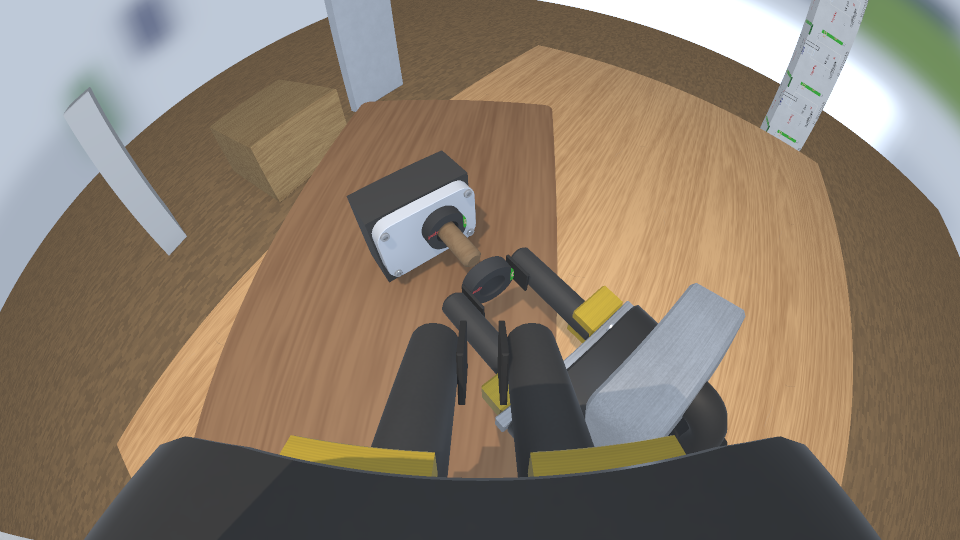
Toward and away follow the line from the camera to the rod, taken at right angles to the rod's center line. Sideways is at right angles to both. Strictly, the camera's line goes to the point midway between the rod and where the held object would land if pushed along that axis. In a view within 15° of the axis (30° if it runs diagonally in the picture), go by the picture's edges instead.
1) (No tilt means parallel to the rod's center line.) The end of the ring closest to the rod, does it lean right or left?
It leans right.

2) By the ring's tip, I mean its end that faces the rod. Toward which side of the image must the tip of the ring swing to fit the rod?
Left

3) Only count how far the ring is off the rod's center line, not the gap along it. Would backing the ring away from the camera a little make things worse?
No

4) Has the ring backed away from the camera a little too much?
No

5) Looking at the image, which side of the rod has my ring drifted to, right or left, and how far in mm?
Left, 0.9 mm
